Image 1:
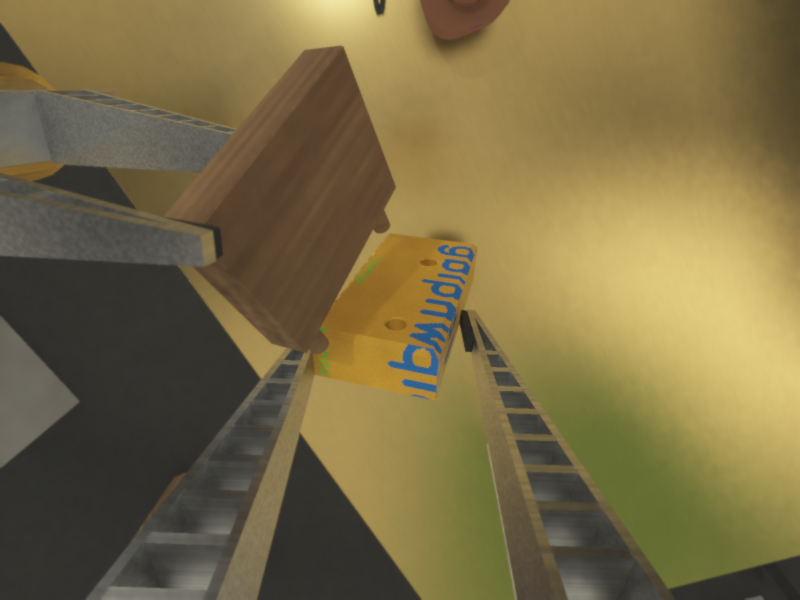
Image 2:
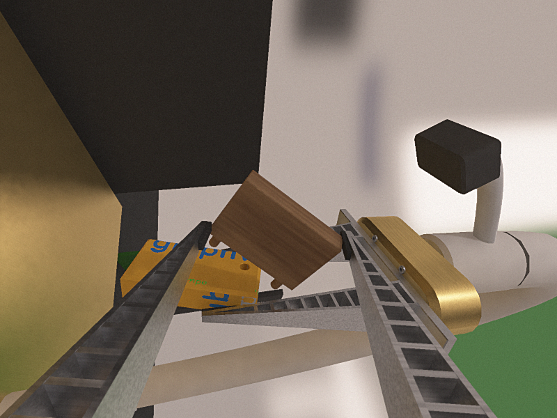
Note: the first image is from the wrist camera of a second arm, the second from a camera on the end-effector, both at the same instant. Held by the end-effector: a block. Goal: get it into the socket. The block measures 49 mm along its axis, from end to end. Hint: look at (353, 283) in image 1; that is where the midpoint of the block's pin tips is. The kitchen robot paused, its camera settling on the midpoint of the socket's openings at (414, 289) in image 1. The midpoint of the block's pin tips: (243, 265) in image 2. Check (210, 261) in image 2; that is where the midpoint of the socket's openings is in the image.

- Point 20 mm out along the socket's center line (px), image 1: (416, 229)
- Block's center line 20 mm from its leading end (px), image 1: (323, 232)
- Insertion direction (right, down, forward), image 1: [-0.01, 0.85, 0.53]
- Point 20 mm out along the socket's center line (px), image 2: (212, 233)
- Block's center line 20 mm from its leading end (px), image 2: (263, 245)
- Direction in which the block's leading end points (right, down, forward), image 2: [-0.56, 0.60, 0.57]
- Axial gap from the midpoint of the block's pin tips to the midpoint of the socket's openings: 10.8 mm
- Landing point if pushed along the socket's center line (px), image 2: (241, 280)
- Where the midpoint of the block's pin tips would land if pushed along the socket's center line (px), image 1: (355, 316)
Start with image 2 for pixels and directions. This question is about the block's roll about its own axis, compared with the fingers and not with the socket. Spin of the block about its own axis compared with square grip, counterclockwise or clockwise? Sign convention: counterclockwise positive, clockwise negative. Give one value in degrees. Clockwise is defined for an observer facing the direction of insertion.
-14
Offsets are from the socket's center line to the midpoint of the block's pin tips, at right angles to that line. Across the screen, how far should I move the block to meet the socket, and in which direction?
18.7 mm to the left
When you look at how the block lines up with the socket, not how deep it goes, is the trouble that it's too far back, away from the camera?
No
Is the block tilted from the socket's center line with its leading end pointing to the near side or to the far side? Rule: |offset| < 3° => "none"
Far side
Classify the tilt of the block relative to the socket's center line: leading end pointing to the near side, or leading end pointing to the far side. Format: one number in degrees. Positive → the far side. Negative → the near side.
15
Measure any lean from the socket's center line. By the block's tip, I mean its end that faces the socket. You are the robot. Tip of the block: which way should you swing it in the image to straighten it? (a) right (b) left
a
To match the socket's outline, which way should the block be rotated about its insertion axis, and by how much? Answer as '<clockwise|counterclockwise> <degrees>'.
counterclockwise 9
